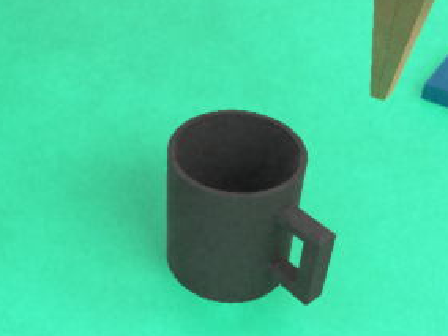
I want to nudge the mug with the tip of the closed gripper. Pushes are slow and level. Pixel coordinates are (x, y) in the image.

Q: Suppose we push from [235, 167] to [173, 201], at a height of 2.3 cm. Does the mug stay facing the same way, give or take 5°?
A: No
